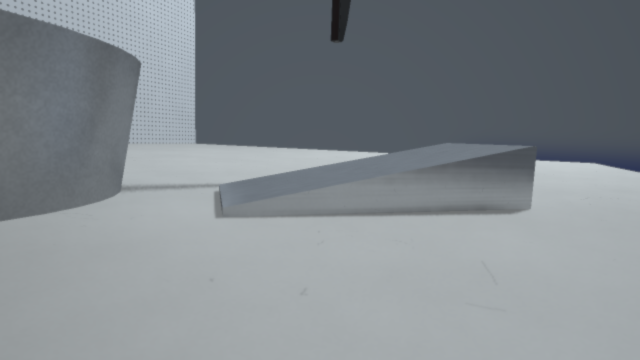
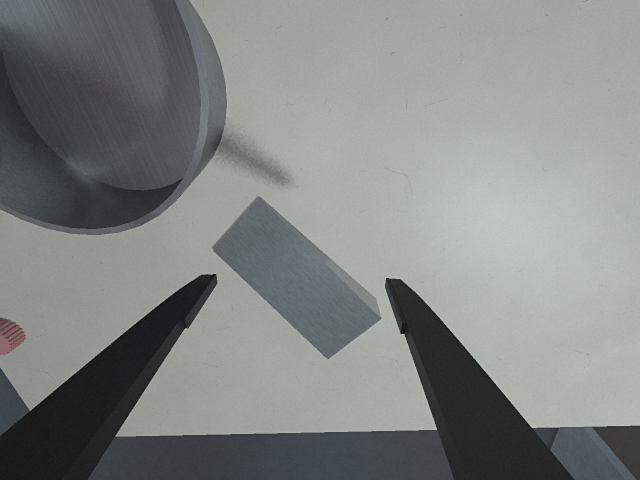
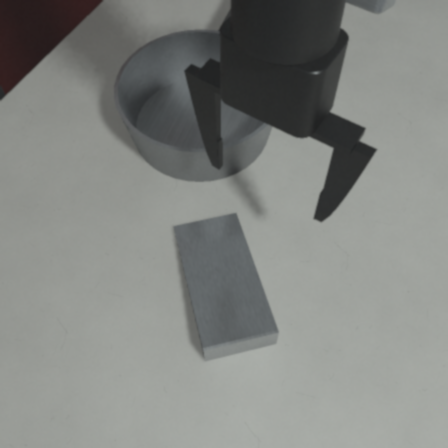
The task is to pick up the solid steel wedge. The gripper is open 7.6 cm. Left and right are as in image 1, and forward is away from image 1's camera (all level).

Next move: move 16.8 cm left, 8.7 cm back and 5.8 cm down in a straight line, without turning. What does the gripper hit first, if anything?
The pan
